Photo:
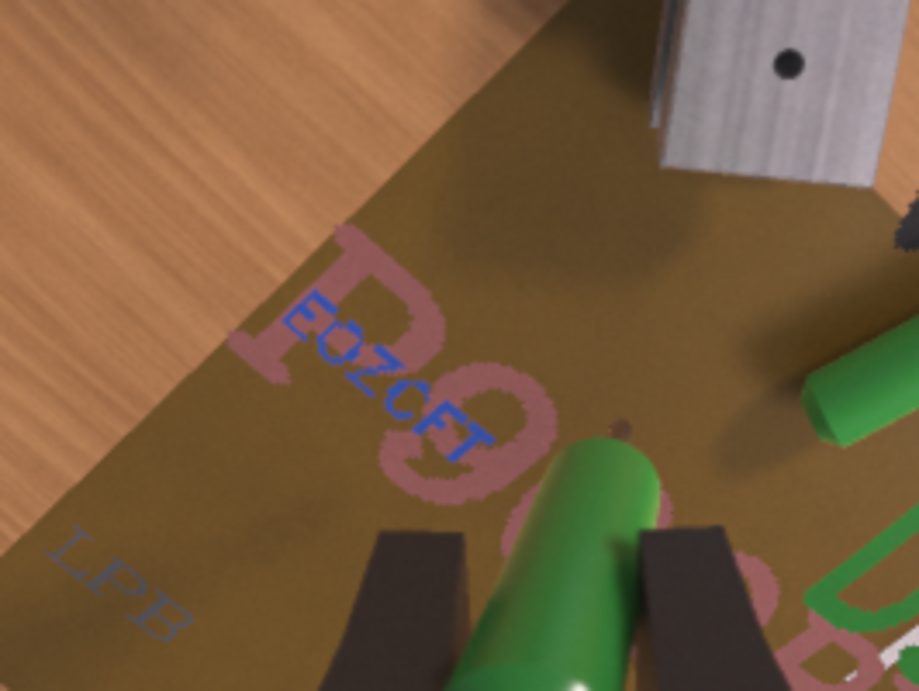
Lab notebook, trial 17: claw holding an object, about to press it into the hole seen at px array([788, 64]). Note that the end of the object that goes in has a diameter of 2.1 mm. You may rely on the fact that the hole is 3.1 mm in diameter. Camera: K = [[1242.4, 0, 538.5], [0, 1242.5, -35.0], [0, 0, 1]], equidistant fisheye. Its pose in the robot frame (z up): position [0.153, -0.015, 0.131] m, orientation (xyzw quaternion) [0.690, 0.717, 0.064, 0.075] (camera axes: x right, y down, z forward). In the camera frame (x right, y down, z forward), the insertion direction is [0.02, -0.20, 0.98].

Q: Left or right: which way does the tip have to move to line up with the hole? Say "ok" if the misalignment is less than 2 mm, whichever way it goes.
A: Right
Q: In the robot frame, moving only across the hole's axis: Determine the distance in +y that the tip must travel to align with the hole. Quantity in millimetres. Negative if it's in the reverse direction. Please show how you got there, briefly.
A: Move right ≈ 24.2 mm, along [-0.31, 0.95, 0.00]
Move away from the camera ≈ -29.6 mm, along [0.95, 0.31, 0.00]
y: 24.2 × 0.95 + -29.6 × 0.31 = 13.8 mm
Final answer: 13.8
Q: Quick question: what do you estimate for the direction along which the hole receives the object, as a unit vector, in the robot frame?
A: [0.00, 0.00, -1.00]
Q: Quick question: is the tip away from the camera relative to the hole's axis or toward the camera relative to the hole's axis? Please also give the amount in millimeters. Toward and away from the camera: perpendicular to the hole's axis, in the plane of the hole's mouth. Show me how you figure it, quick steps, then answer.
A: Tip at [623, 419], hole at [788, 64]
Gap along the axis ≈ 6.1 mm
Pushed straight in, it lands at [620, 388]
Its miss has a component of 270.8 px away from the camera
Scale that way ≈ 9.15 px/mm
Offset = 270.8 / 9.15 = 29.6 mm
Final answer: 29.6 mm away
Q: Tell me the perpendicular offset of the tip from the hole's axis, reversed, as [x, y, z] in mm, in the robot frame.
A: [-35.6, 13.9, 0.0]
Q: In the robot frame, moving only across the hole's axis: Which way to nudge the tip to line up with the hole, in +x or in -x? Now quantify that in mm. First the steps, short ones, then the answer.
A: Move right ≈ 24.2 mm, along [-0.31, 0.95, 0.00]
Move away from the camera ≈ -29.6 mm, along [0.95, 0.31, 0.00]
x: 24.2 × -0.31 + -29.6 × 0.95 = -35.6 mm
Final answer: 35.6 mm -x
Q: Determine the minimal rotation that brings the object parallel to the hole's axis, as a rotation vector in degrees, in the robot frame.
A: [-9, 13, 0]
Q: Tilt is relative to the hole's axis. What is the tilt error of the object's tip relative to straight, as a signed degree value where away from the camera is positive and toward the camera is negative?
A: +15°
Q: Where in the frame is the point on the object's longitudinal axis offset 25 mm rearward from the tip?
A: [594, 515]
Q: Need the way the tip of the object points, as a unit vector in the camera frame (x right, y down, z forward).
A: [0.16, 0.04, 0.99]
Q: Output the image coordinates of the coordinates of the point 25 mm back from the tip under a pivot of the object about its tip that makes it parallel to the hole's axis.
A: [635, 576]
